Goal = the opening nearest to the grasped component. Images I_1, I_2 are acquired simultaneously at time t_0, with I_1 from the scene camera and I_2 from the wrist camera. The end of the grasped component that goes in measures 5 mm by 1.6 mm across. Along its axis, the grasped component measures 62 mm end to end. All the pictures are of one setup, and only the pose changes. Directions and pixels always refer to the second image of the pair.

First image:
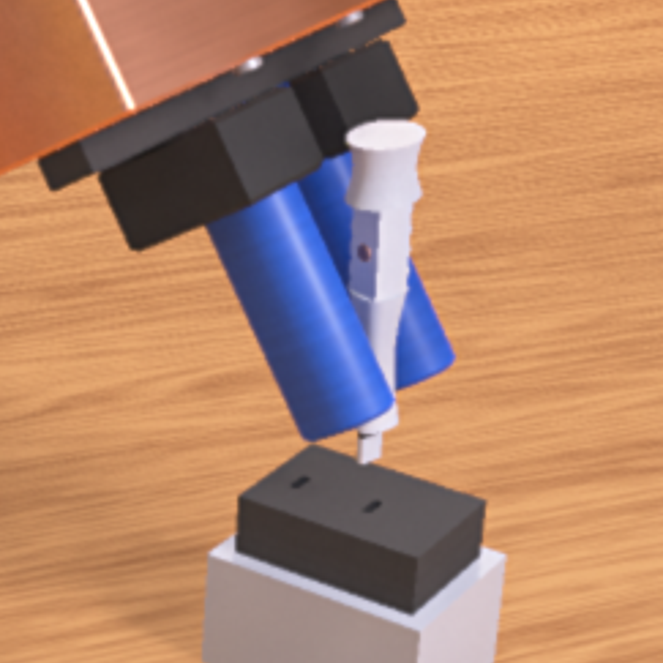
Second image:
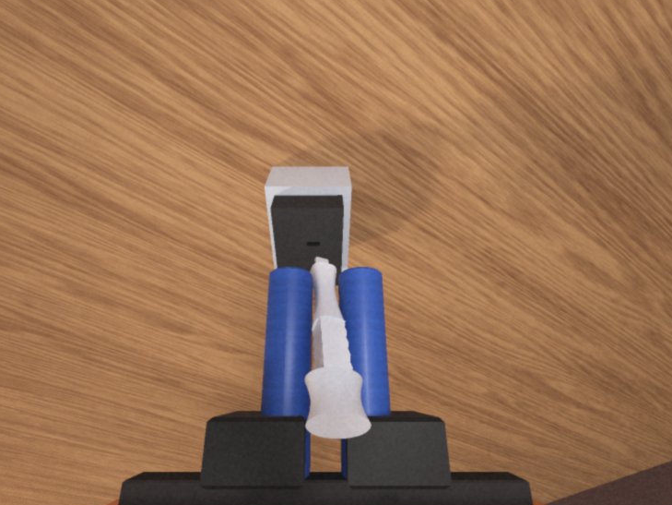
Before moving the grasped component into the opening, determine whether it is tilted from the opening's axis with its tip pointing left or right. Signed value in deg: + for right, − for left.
-4
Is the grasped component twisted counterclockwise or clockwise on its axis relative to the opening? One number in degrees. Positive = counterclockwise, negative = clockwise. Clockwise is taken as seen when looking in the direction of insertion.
-19
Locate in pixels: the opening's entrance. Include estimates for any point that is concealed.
[313, 243]
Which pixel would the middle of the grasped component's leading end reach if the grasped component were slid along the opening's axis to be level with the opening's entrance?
[321, 243]

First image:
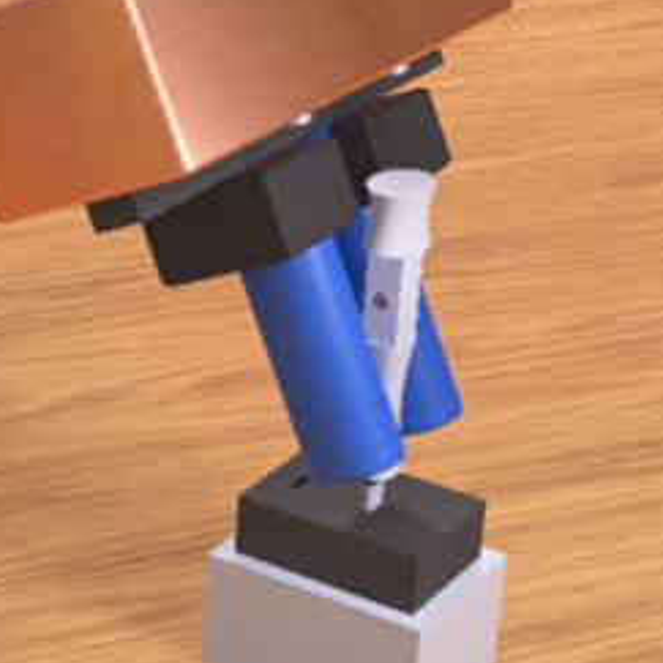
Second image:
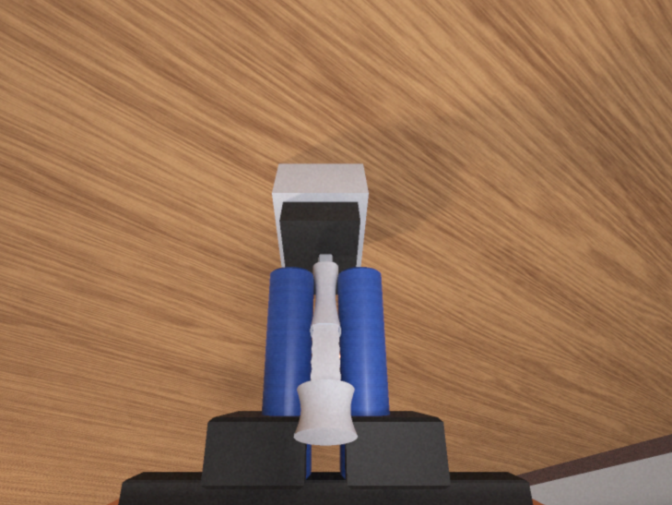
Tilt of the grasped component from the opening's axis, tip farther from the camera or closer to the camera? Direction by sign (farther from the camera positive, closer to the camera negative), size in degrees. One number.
0
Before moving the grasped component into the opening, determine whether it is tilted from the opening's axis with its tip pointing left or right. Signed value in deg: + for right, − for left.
0
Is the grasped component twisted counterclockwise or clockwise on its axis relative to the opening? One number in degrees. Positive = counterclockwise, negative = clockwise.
0
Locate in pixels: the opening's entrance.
[325, 255]
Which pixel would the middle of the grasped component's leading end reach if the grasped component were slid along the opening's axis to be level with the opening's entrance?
[325, 255]

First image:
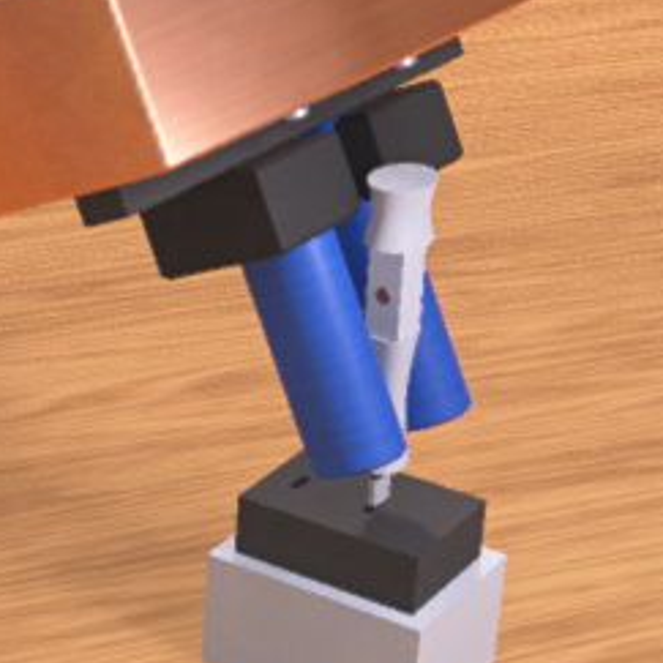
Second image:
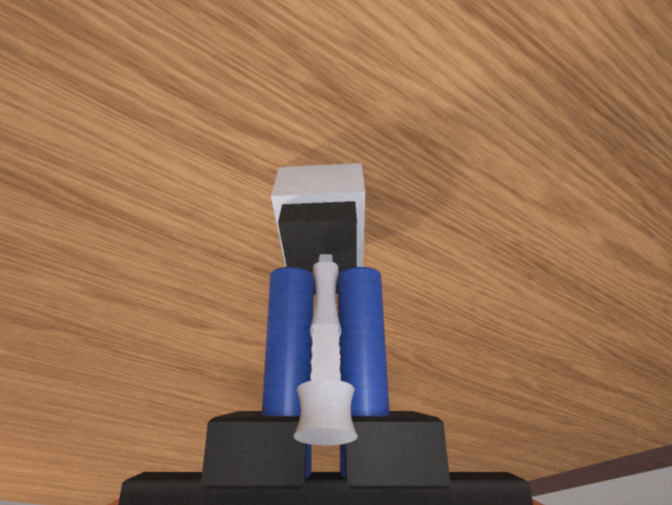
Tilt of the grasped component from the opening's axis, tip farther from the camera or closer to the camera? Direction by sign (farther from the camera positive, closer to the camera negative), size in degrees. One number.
0
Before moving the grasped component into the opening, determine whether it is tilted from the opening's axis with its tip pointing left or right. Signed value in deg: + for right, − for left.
-1
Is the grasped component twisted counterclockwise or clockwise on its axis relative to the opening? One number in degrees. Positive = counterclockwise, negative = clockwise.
-4
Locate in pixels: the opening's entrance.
[325, 255]
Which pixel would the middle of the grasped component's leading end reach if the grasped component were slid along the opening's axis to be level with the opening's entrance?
[325, 252]

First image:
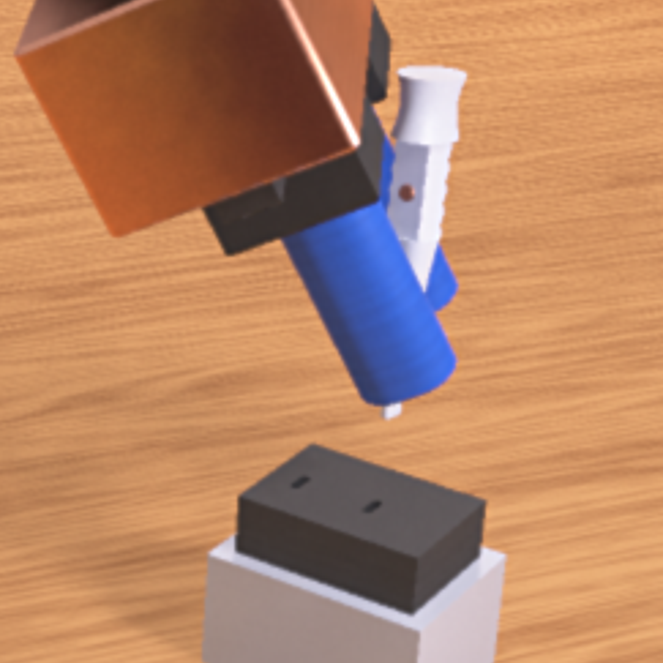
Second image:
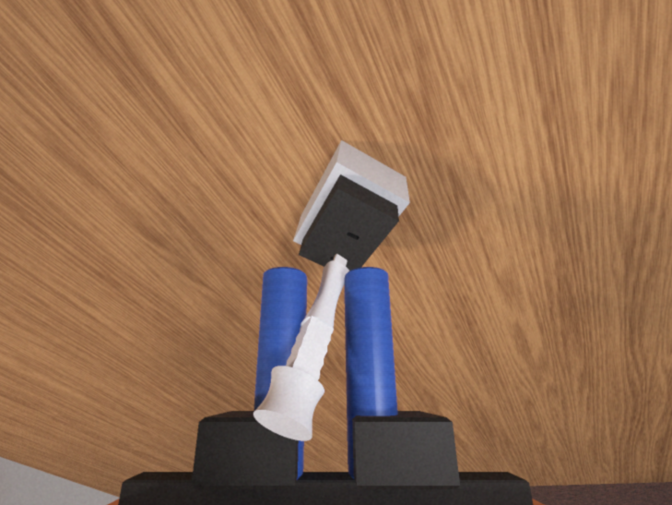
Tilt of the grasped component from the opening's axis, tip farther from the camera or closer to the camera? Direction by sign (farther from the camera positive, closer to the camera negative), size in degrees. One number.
1
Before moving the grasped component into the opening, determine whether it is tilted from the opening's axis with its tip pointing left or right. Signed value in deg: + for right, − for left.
8
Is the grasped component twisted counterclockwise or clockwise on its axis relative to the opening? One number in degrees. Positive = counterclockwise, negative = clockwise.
-4
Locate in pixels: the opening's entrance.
[353, 236]
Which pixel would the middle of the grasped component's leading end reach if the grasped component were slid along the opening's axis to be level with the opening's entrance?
[344, 231]

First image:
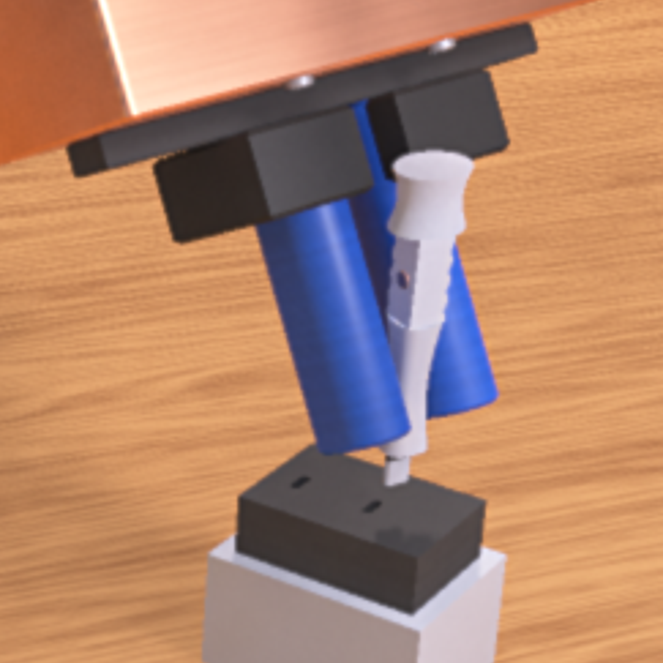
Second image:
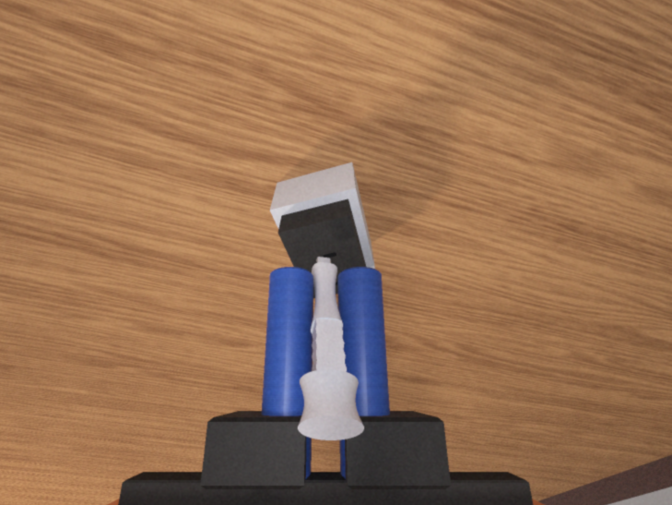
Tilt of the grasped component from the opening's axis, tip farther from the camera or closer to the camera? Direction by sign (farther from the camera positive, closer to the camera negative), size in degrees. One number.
4
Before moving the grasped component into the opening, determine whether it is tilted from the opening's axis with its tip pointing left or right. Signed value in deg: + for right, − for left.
-2
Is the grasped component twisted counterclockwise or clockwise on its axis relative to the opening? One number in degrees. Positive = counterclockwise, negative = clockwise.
-26
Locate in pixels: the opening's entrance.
[329, 255]
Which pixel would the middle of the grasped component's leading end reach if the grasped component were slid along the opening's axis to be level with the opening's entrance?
[323, 249]
